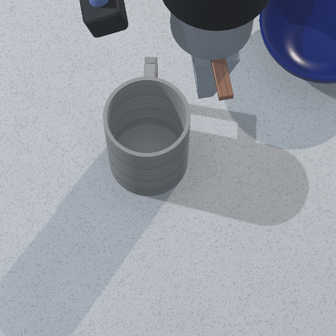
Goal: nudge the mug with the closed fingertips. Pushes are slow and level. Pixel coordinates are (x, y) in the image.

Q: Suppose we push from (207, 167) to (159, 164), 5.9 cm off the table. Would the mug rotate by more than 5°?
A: Yes
